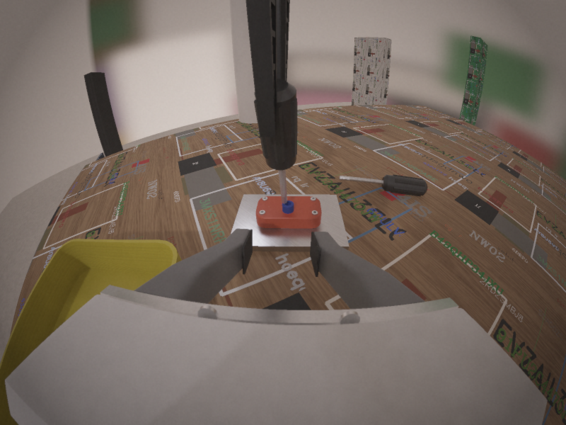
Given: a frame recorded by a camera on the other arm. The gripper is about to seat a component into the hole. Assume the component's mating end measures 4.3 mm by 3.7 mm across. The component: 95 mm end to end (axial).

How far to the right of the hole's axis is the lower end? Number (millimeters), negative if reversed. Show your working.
Lower end at x=284, y=201, hole at x=287, y=203
Gap along the axis ≈ 1.9 mm
Pushed straight in, it lands at x=284, y=203
Its miss has a component of 3.4 px left
Scale that way ≈ 1.37 px/mm
Offset = 3.4 / 1.37 = 2.5 mm
Answer: -2.5

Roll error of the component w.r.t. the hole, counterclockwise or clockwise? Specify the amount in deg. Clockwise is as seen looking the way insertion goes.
Can't tell exactly from this view: somewhere between 37° clockwise and 31° counterclockwise. A closer look or another angle would help.

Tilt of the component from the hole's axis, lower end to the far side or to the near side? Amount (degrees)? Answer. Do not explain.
26° to the far side
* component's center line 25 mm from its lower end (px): x=282, y=182
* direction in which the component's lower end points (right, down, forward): [0.05, 0.44, 0.89]
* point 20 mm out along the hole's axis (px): x=287, y=179
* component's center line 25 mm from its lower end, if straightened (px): x=283, y=170
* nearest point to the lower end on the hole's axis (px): x=287, y=201
